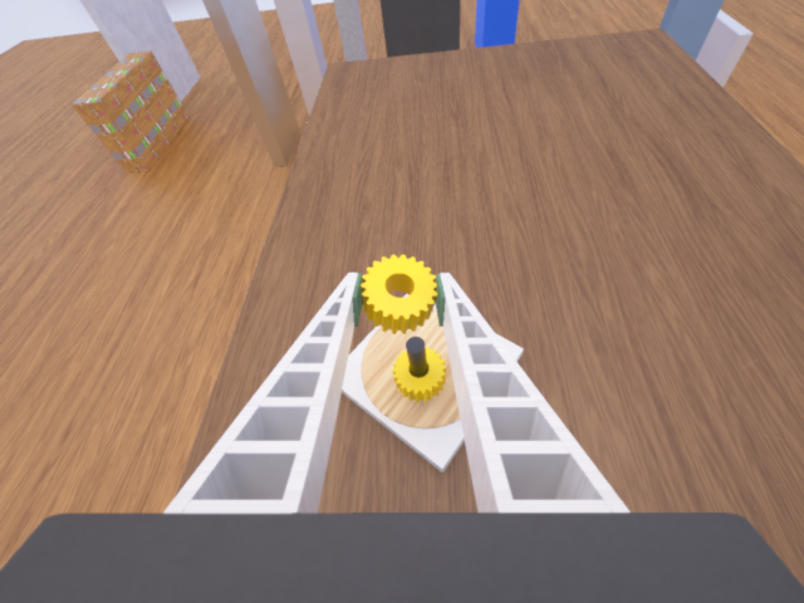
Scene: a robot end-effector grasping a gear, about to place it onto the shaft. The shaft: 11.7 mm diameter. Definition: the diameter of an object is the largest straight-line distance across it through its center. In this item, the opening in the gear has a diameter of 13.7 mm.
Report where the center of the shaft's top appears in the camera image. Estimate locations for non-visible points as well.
(415, 344)

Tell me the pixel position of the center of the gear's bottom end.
(397, 302)

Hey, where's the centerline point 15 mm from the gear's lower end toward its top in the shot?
(399, 285)

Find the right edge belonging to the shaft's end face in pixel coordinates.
(424, 343)

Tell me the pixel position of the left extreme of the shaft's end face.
(405, 346)

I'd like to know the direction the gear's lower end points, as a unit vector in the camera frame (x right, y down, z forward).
[-0.07, 0.51, 0.86]

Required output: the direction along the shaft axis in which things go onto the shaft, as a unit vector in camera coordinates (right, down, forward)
[0.11, 0.59, 0.80]

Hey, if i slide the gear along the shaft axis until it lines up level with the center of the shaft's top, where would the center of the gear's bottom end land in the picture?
(406, 347)

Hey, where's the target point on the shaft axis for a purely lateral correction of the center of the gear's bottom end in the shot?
(408, 299)

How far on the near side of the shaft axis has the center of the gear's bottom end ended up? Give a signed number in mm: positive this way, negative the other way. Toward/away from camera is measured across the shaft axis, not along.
0.6

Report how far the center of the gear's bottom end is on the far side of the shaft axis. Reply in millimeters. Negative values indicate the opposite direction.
-0.6

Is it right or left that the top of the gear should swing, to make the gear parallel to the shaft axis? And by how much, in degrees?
Left, 9 degrees

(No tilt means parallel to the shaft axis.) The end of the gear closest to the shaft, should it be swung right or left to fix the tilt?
It should be swung right.

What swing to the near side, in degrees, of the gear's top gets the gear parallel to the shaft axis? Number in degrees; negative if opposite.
-7

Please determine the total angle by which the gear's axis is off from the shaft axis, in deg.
11 degrees
